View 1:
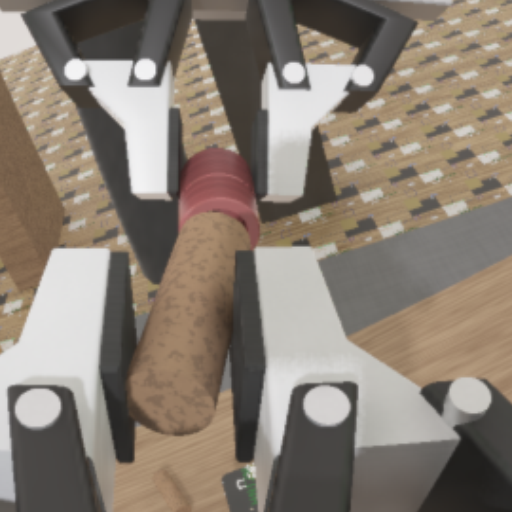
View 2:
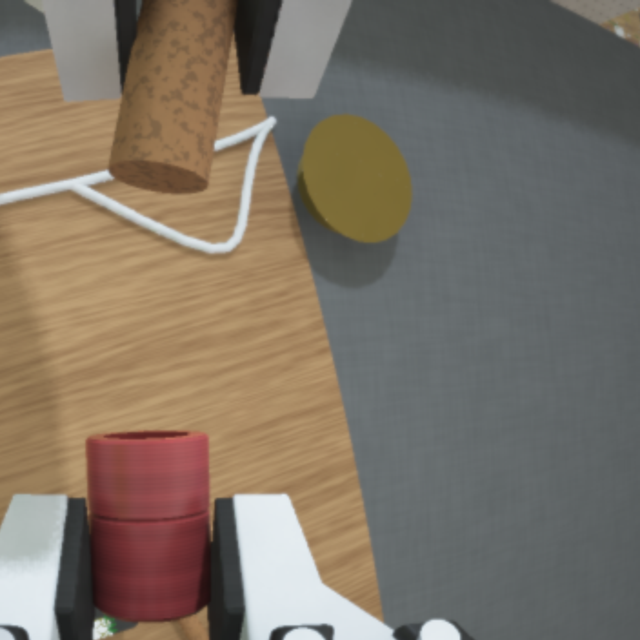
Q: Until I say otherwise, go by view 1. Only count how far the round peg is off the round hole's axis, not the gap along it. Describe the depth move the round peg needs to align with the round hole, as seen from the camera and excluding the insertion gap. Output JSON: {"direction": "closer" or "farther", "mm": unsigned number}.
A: {"direction": "farther", "mm": 17.9}
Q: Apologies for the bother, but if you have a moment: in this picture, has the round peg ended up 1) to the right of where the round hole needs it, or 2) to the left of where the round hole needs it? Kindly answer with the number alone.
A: 2
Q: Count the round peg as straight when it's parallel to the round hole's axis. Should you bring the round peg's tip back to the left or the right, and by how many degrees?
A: The left, 11°
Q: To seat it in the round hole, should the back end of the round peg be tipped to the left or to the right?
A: right
